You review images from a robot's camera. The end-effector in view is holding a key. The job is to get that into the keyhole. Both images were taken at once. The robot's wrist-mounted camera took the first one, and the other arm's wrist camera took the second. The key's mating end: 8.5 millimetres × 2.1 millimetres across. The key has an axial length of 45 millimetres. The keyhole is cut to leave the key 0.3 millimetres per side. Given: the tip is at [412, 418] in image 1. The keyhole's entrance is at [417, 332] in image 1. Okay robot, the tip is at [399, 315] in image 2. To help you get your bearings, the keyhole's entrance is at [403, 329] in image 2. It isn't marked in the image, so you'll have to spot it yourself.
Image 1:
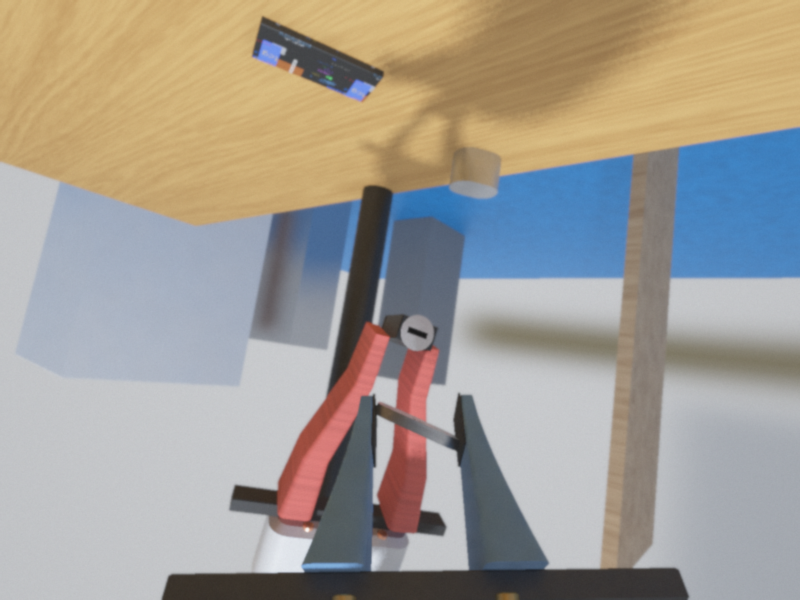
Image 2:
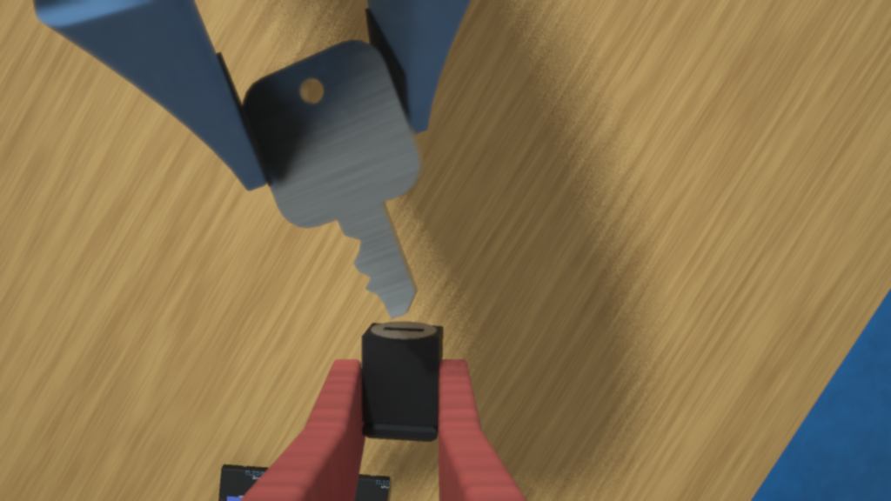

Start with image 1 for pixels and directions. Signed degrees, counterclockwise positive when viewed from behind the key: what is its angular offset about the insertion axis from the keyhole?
-6
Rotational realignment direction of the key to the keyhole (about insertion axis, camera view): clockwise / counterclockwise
counterclockwise
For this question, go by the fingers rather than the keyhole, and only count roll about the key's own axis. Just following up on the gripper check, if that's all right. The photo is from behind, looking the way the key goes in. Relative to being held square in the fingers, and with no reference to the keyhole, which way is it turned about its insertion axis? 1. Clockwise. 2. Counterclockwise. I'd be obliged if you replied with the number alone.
1
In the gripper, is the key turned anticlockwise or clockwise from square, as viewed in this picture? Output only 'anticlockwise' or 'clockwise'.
clockwise
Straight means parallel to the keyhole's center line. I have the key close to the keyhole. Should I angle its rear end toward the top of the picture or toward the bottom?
Bottom
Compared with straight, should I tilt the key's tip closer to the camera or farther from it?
Closer to the camera.
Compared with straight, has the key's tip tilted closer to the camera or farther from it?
Farther from the camera.
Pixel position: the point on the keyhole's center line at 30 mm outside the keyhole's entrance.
[451, 333]
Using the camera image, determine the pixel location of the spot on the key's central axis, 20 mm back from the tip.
[414, 421]
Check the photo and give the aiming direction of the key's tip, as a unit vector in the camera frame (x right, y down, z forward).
[0.00, 0.20, 0.98]
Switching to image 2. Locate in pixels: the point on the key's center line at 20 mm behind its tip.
[357, 204]
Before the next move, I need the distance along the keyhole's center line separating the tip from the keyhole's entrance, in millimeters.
11
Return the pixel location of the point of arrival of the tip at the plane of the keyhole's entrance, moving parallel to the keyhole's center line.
[398, 378]
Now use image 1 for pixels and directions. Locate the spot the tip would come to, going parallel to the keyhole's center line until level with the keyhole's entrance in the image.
[401, 412]
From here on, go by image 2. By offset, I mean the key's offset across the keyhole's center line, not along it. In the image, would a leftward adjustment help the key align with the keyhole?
No
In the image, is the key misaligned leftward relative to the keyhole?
Yes
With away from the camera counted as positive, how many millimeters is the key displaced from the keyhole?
-32 mm
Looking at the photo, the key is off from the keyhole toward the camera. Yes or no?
Yes
